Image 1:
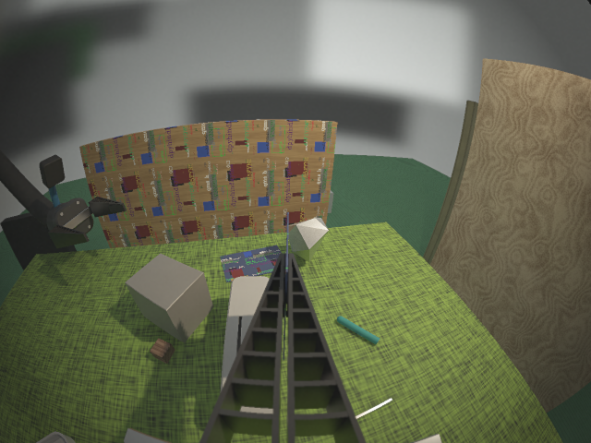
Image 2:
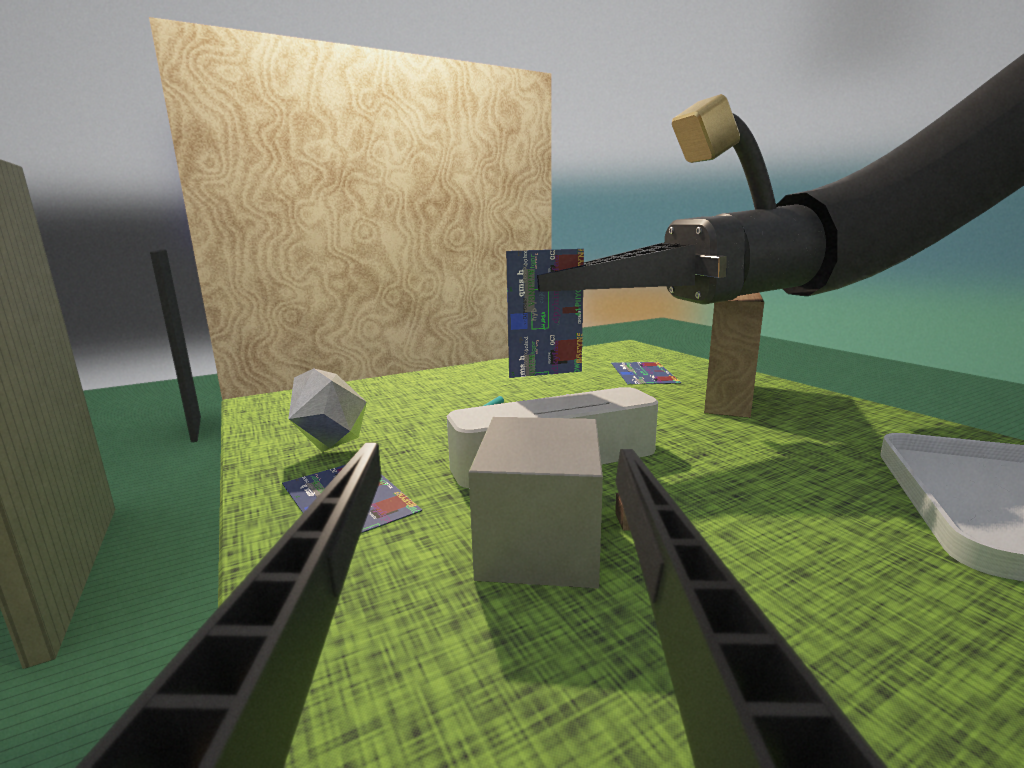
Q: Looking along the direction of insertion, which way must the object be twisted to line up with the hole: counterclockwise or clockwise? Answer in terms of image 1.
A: counterclockwise
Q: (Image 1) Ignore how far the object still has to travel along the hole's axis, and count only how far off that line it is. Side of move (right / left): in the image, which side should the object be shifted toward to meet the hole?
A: Left
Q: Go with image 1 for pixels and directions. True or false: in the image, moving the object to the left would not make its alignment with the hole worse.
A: True
